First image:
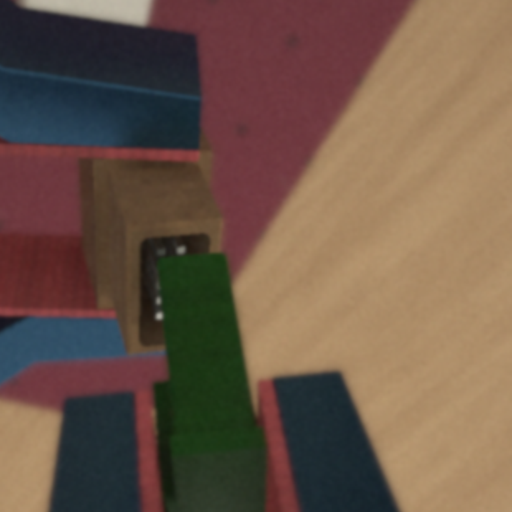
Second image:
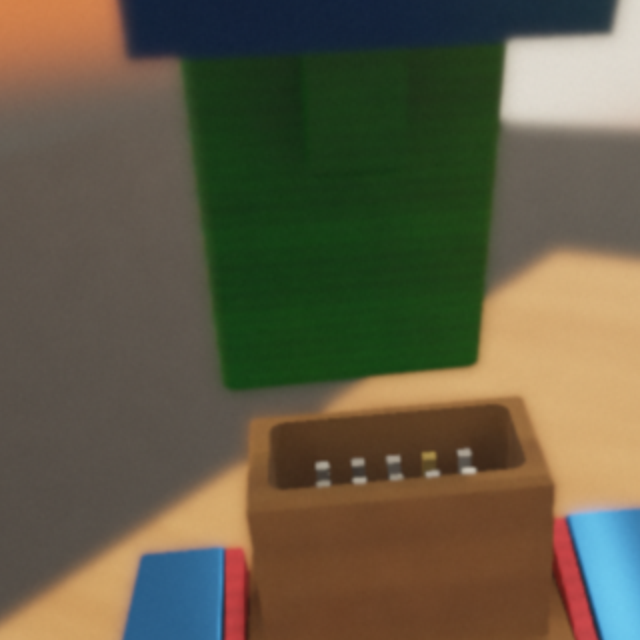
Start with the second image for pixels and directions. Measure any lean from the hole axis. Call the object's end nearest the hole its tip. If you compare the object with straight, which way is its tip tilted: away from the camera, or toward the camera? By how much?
Away from the camera, 8 degrees
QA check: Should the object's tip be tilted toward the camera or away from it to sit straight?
The tip should be tilted 8° toward the camera.
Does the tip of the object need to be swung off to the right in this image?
Yes.
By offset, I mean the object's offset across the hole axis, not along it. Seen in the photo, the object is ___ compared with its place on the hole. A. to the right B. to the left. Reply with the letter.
B
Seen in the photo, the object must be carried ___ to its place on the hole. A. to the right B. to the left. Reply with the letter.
A
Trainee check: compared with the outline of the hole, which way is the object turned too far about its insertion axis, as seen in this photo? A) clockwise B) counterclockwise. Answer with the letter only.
B
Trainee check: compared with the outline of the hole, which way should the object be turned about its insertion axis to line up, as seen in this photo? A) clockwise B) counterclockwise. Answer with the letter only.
A
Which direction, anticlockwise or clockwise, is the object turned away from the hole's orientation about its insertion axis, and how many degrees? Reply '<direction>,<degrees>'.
anticlockwise,7
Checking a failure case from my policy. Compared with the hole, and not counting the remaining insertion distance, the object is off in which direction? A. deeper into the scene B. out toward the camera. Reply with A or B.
A
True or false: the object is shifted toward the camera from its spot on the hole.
False
